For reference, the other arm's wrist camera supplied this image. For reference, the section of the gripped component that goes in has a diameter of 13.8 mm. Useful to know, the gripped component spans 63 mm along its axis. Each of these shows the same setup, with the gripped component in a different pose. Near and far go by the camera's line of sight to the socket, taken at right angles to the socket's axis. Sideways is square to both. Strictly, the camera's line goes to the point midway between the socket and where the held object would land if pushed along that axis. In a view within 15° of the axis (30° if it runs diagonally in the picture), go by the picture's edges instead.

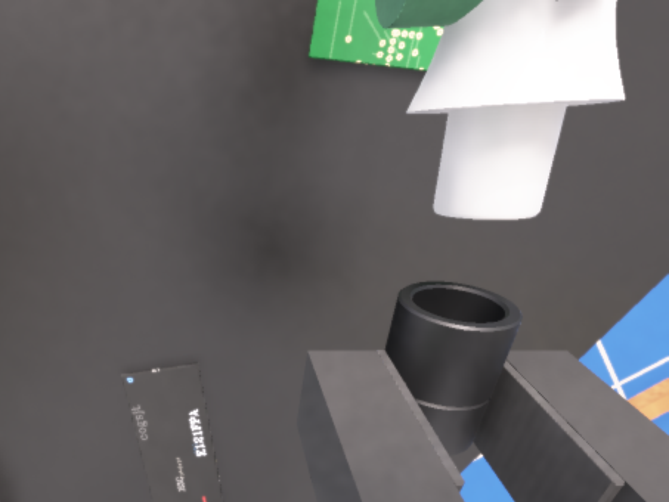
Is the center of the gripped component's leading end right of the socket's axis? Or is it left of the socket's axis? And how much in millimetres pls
left, 0.4 mm
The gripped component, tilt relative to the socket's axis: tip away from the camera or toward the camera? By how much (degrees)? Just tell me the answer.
toward, 5 degrees
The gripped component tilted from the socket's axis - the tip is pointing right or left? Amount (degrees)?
right, 6 degrees
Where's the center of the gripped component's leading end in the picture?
(483,212)

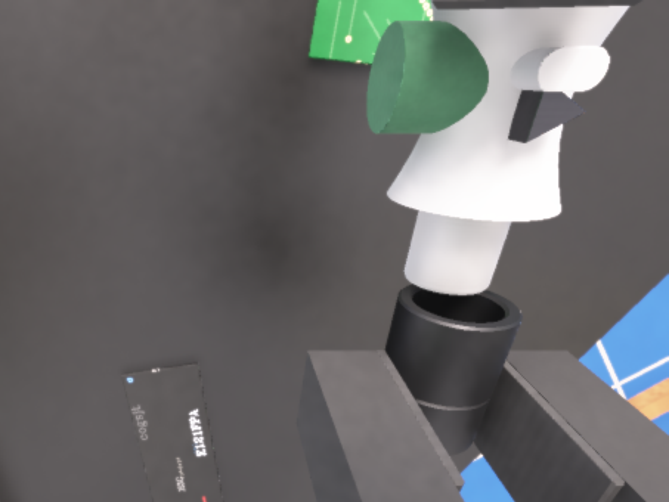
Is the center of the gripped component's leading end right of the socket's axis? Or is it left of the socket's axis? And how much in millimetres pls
left, 3.1 mm
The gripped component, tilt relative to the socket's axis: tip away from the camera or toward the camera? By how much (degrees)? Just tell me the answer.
0 degrees
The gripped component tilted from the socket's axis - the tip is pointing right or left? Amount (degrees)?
0 degrees
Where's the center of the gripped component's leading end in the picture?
(444,279)

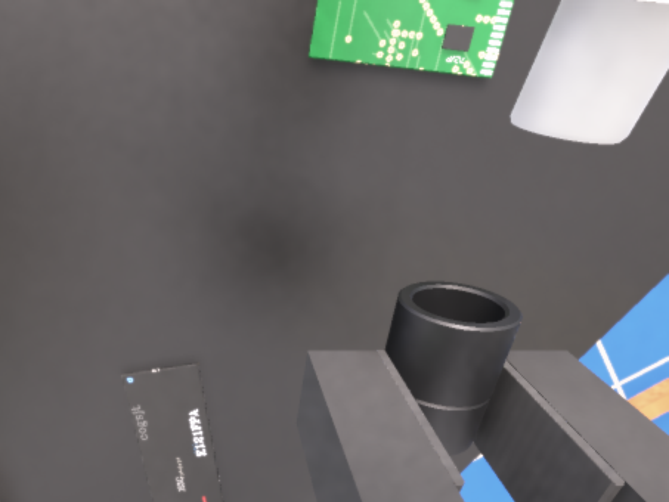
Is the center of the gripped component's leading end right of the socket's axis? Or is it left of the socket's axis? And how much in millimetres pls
right, 5.9 mm
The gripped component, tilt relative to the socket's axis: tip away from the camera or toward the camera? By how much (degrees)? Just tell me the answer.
away, 4 degrees
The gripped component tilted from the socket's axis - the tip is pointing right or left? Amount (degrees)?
left, 7 degrees
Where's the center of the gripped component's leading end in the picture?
(563,130)

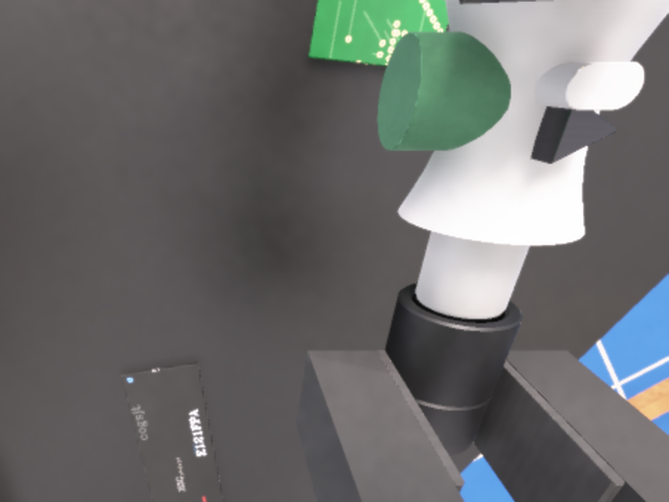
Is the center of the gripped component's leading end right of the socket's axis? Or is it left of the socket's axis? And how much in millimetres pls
0.0 mm
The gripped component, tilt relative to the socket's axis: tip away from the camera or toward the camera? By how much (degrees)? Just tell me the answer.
0 degrees
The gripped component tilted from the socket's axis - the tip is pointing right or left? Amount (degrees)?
0 degrees
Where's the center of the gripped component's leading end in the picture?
(458,301)

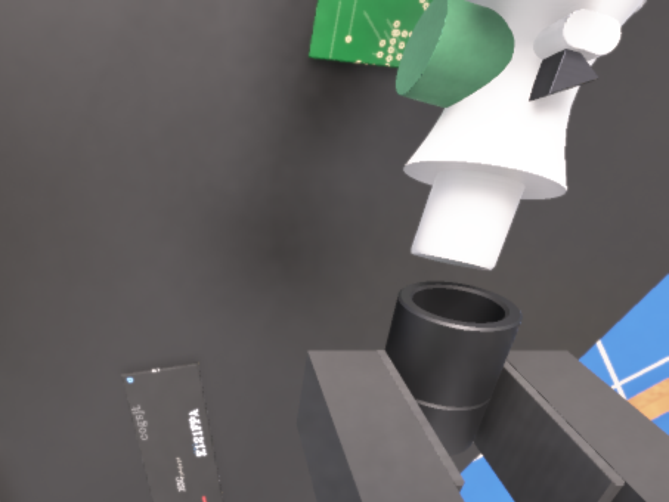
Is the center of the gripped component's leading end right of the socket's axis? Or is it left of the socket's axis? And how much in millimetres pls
left, 3.1 mm
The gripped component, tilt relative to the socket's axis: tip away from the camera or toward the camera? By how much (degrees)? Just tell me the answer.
toward, 22 degrees
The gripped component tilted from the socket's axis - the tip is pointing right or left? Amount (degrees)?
left, 3 degrees
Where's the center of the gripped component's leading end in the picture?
(449,261)

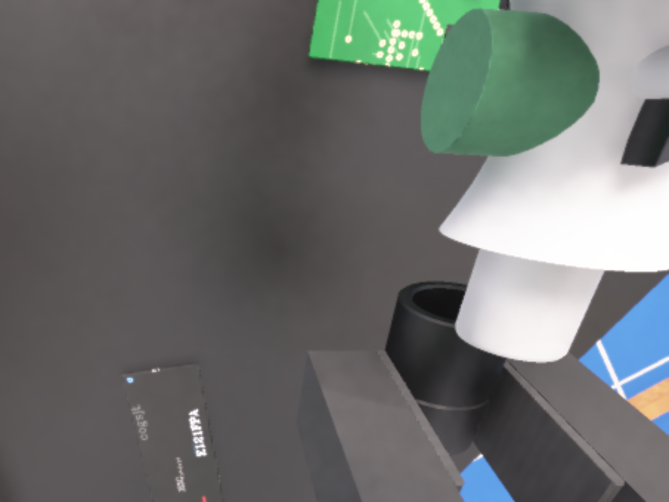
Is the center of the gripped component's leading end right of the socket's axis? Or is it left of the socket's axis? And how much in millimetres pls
right, 8.0 mm
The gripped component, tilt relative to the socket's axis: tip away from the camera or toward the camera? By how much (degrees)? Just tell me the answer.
toward, 6 degrees
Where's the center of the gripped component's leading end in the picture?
(507,340)

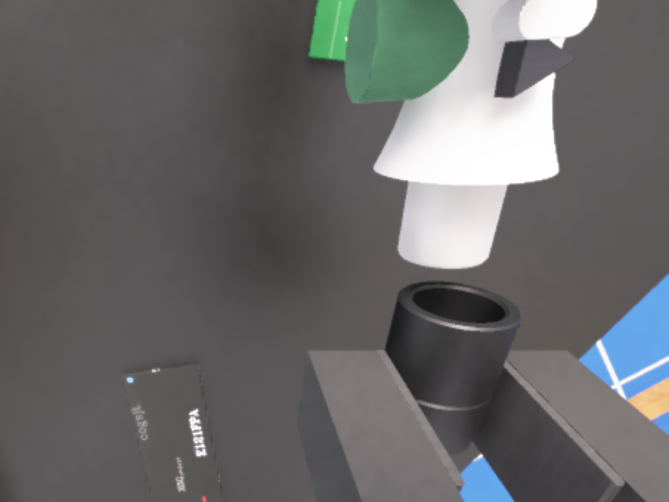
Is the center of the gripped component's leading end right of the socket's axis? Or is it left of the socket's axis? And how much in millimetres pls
left, 4.6 mm
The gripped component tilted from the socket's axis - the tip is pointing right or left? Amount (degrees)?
right, 3 degrees
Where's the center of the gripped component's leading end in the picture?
(440,254)

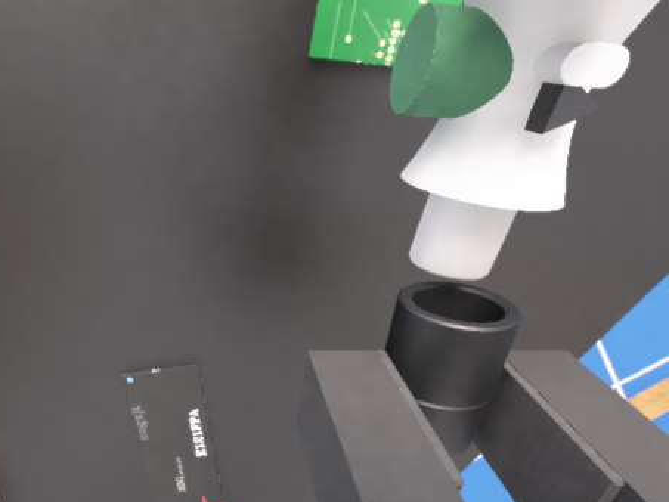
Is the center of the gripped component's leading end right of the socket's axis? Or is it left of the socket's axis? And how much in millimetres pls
left, 3.5 mm
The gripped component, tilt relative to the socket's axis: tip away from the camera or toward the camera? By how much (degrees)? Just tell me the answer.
0 degrees
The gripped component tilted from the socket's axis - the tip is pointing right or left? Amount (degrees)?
left, 5 degrees
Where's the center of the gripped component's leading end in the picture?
(447,264)
